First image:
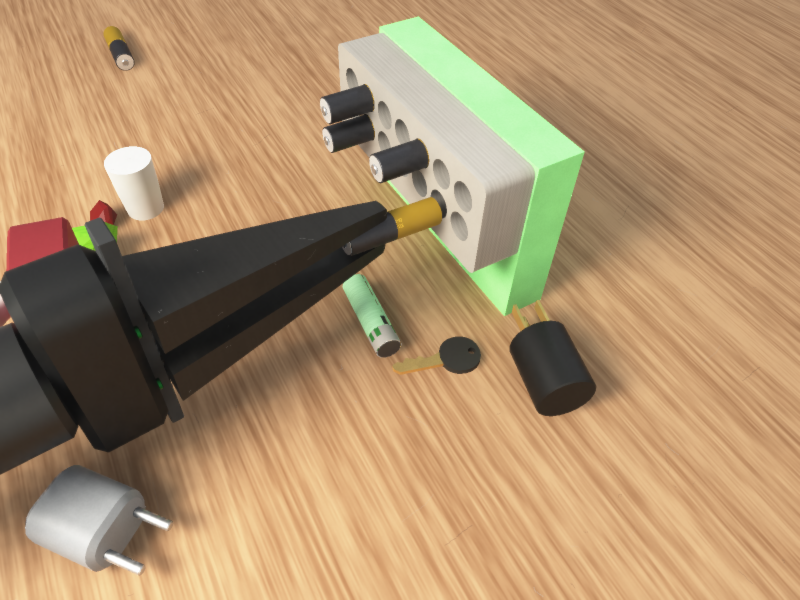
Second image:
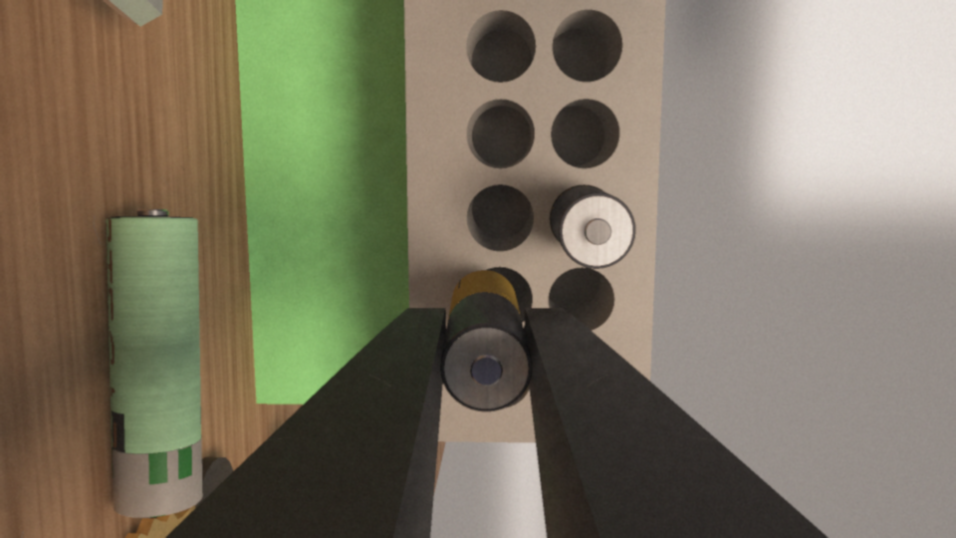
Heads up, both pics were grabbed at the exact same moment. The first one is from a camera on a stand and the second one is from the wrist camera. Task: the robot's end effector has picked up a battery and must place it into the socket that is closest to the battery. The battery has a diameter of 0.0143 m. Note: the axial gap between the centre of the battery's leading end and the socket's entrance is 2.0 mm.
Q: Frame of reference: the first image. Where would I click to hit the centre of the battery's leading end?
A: [434, 210]
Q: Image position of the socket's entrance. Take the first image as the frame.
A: [438, 203]
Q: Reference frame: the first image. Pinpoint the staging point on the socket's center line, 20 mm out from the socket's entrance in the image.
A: [403, 217]
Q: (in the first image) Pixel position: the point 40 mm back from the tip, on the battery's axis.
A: [363, 235]
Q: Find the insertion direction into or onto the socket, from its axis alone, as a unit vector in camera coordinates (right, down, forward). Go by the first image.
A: [0.87, -0.37, 0.33]
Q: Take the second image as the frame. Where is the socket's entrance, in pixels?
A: [499, 299]
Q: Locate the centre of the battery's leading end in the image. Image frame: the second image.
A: [483, 301]
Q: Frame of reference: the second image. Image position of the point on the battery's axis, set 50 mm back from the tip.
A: [486, 368]
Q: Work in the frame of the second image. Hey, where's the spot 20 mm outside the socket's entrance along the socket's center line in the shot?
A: [498, 320]
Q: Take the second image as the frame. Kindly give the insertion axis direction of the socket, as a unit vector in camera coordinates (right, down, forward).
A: [0.04, -0.16, 0.99]
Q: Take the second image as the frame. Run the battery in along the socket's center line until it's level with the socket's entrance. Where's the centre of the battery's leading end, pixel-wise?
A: [484, 299]
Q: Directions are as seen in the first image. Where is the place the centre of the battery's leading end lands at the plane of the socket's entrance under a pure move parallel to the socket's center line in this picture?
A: [438, 209]
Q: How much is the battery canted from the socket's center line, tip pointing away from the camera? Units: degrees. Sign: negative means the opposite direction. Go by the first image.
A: 2
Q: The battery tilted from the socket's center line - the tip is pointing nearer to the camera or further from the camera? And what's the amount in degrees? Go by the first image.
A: Further, 2 deg
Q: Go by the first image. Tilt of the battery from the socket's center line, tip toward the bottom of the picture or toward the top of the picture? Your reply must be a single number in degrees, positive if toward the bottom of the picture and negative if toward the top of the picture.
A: 2
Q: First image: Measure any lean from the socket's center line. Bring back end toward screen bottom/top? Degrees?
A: Toward screen bottom, 2°
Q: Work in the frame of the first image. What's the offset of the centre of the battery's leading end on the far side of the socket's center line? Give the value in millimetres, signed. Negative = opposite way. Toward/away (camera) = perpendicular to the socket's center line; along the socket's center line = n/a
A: 2.5
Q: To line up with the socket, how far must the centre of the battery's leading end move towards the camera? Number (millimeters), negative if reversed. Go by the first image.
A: 2.5
